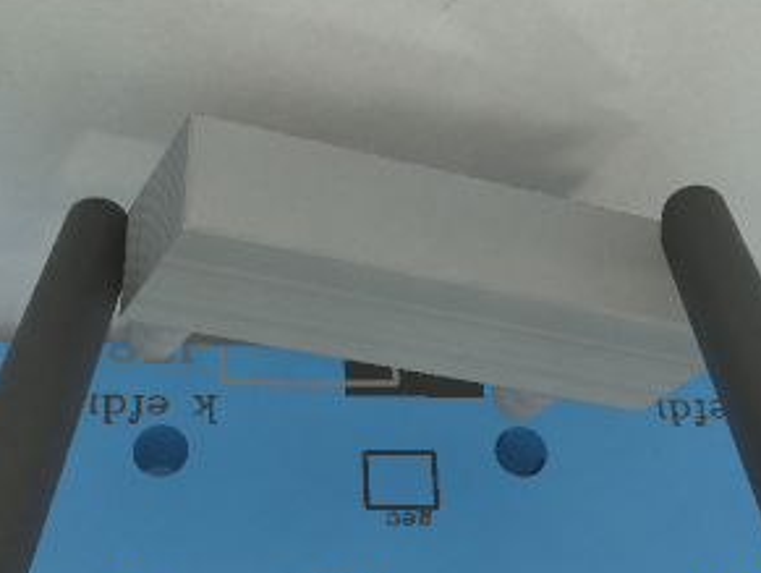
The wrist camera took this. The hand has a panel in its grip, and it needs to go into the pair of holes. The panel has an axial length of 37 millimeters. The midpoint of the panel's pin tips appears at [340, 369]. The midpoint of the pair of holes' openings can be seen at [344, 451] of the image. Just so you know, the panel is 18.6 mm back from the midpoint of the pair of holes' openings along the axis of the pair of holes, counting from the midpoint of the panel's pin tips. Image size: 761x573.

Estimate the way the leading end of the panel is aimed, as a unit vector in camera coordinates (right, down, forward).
[-0.42, 0.48, 0.77]
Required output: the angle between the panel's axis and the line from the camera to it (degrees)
33.0°
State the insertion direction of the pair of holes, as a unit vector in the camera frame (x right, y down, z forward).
[-0.14, 0.52, 0.84]
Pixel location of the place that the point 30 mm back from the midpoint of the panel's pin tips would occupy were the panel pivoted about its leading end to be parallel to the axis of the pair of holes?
[372, 249]
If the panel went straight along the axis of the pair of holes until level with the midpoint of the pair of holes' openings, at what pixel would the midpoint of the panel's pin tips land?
[324, 428]
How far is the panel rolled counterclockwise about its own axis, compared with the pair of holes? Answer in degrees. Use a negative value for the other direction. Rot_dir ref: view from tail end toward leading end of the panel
-1.9
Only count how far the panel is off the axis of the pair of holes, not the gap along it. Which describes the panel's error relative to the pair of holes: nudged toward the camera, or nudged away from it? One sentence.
It's nudged away from the camera.
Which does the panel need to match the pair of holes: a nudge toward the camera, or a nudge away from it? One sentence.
It needs a nudge toward the camera.
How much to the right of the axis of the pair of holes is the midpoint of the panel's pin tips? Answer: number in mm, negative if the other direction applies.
-3
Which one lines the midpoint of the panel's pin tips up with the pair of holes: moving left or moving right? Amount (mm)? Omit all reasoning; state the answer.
Right, 3 mm
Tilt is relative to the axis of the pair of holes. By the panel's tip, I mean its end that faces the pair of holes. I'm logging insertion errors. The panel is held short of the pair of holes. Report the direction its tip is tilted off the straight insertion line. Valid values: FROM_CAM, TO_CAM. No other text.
TO_CAM
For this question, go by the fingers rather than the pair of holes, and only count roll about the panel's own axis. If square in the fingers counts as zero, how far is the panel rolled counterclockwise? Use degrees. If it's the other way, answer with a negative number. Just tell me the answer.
0.0
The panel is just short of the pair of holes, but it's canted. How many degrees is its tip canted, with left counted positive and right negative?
+16.4°
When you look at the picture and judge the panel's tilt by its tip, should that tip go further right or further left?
The tip should go further right.
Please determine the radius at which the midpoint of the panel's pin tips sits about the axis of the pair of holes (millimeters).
4 mm
